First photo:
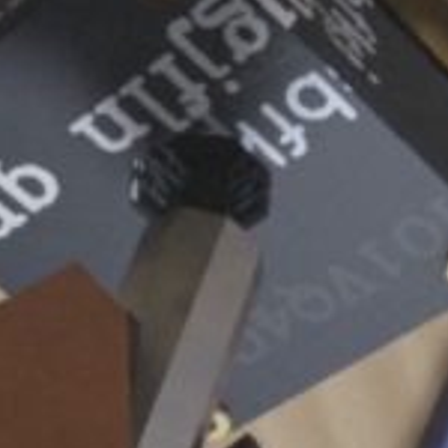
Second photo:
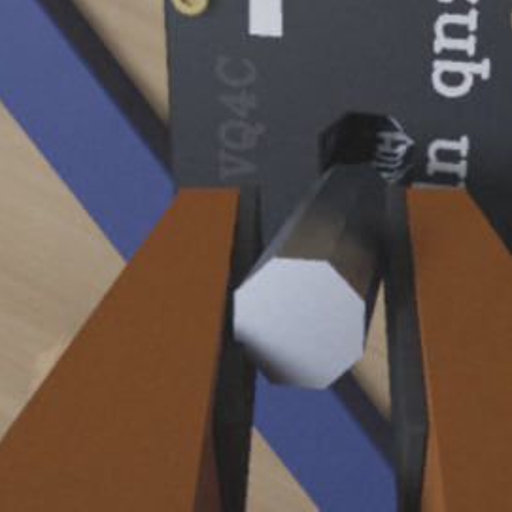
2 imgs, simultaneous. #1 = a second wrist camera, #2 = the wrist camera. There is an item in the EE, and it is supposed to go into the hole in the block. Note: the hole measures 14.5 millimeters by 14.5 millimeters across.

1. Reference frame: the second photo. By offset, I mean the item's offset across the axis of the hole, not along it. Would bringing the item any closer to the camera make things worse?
No

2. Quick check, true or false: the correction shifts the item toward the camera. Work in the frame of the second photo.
True

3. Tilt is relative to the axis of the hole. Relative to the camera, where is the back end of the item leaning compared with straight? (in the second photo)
Toward the camera

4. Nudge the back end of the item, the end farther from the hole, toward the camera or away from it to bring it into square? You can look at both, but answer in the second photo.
Away from it

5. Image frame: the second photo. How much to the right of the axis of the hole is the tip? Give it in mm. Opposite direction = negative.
0.7

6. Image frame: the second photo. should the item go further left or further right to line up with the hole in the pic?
further left
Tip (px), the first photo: [204, 252]
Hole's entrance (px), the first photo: [200, 188]
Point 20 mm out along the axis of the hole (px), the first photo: [185, 312]
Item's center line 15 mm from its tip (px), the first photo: [160, 363]
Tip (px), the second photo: [353, 206]
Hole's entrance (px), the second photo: [367, 158]
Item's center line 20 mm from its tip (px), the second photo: [334, 247]
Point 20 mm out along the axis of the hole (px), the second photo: [342, 220]
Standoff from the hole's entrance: 12.3 mm
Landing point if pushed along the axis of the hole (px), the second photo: [367, 170]
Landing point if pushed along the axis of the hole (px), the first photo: [212, 179]

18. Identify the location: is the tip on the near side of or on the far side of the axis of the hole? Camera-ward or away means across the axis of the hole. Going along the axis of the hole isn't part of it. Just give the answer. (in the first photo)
Near side

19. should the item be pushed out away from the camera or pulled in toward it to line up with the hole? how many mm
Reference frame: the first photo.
pushed out away from the camera, 1.6 mm

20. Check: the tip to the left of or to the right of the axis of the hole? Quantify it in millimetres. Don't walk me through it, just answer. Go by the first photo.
1.3 mm right

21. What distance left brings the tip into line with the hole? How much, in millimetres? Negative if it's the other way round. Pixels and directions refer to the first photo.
1.3

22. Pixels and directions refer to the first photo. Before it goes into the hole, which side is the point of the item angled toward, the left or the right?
It's angled toward the right.
